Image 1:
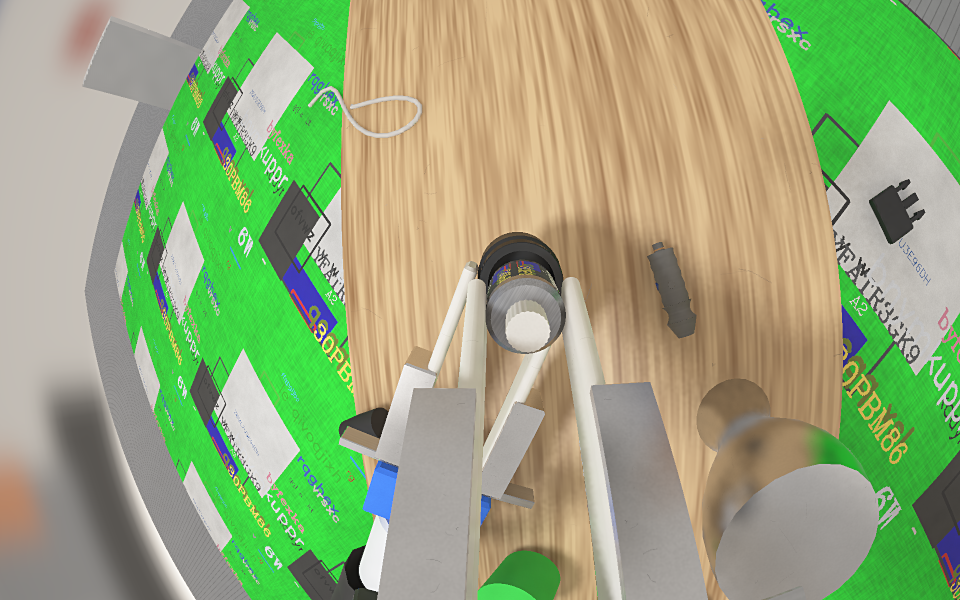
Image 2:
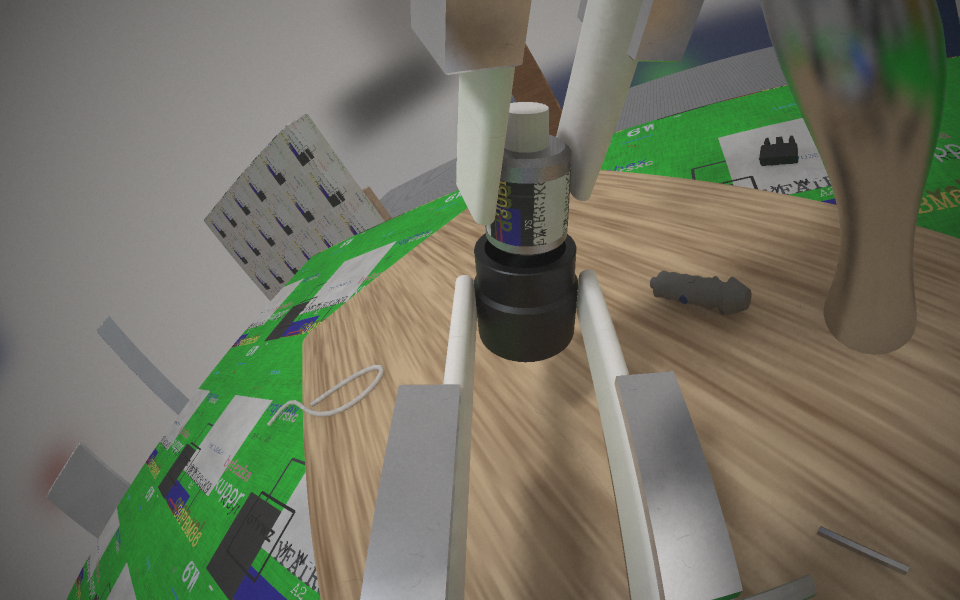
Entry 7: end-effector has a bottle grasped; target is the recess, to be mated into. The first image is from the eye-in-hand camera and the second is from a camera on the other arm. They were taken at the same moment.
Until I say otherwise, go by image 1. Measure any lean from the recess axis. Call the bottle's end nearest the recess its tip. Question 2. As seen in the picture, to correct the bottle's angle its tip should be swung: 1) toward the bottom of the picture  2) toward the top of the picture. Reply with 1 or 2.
1
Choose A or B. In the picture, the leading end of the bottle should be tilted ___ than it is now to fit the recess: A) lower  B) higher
A
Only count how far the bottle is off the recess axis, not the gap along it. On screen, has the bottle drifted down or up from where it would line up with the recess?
Down
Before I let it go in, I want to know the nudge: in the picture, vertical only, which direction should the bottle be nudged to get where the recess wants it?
Up
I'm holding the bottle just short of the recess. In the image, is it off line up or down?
down
